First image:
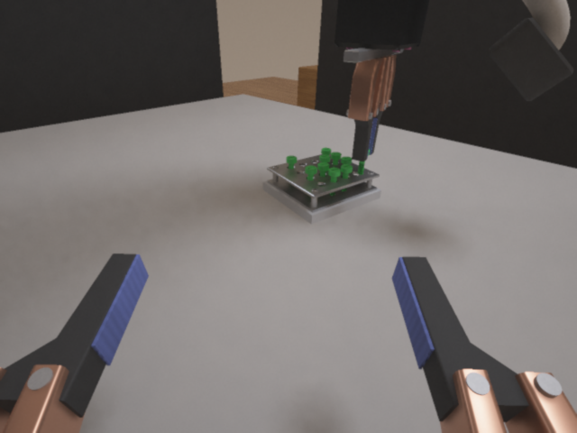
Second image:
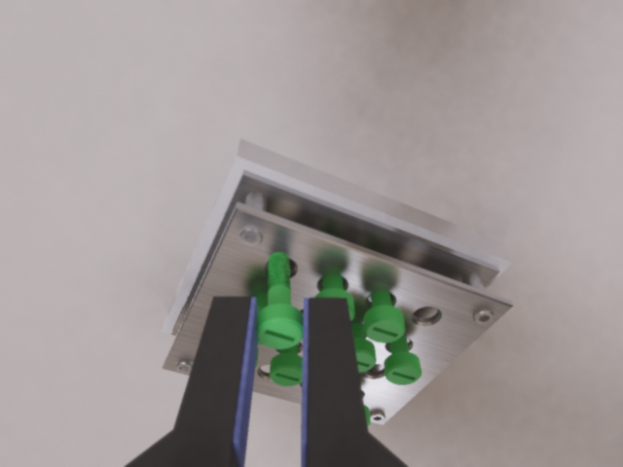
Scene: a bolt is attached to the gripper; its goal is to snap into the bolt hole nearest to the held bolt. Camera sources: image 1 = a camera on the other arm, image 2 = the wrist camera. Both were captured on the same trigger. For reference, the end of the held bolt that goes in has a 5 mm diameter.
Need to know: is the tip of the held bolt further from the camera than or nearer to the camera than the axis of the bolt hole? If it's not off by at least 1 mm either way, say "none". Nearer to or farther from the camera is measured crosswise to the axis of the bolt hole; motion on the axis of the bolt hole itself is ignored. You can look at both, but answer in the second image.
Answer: Nearer
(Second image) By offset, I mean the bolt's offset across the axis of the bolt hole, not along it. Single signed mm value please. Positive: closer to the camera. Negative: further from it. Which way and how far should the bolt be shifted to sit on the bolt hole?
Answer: -3.0
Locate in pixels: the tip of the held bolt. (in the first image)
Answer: [360, 173]
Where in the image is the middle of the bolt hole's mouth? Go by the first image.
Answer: [356, 173]
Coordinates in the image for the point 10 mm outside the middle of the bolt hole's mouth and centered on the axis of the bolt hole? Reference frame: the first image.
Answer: [358, 162]
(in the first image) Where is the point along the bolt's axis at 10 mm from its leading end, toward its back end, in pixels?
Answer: [361, 163]
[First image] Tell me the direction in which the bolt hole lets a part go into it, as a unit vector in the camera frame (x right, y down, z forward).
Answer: [-0.03, 0.85, 0.52]
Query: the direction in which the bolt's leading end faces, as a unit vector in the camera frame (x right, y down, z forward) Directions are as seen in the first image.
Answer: [0.00, 0.82, 0.57]
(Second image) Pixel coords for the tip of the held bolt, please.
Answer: [278, 259]
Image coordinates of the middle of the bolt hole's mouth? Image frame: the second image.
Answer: [281, 268]
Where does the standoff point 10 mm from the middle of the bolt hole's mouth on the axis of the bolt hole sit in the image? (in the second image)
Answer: [279, 300]
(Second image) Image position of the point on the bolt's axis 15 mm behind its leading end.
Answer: [279, 308]
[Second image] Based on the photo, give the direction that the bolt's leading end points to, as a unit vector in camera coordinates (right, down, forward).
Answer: [-0.06, -0.64, 0.77]
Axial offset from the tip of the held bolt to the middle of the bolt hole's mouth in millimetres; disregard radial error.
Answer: 0.3 mm
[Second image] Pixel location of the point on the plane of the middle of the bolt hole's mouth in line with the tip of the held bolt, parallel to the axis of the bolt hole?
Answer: [278, 258]
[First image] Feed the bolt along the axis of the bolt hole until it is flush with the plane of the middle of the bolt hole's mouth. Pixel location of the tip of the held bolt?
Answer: [360, 174]
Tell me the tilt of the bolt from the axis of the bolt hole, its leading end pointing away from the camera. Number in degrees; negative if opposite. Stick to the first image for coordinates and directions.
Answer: 4
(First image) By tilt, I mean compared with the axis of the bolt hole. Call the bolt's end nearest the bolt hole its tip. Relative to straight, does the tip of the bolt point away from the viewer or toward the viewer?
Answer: away
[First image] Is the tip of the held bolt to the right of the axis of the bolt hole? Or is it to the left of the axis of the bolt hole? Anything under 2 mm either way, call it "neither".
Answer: Right
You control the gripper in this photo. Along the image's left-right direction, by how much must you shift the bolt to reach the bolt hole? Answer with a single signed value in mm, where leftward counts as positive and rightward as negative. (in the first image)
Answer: +3.1 mm
